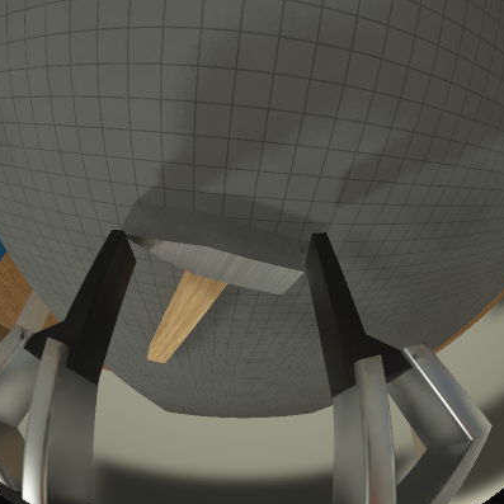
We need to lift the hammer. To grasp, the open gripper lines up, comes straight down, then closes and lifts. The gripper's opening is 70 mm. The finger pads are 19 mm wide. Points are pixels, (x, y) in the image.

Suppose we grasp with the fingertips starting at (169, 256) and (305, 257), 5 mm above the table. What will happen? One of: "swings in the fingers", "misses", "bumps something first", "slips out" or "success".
success
